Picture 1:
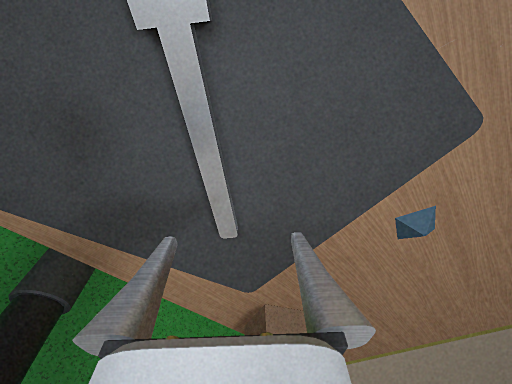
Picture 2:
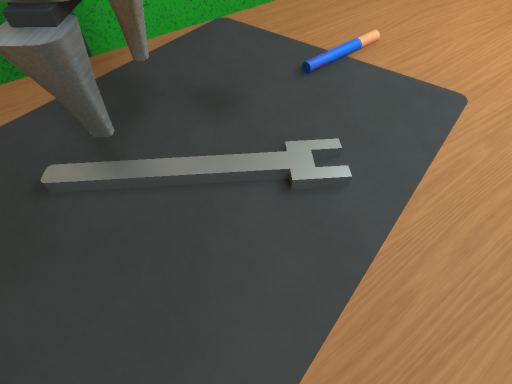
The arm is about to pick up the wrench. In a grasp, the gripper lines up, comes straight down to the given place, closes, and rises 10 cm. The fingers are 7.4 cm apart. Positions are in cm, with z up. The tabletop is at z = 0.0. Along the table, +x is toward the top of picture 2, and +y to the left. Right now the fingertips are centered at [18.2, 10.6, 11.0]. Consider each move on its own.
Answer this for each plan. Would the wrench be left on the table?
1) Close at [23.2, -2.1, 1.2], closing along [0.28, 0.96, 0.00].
Yes
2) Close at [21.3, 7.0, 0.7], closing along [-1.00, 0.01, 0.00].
No
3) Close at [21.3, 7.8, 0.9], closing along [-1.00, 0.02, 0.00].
No
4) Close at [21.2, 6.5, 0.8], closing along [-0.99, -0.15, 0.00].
No
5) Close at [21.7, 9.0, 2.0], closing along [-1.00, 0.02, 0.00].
Yes
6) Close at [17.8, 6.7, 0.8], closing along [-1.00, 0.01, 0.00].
Yes
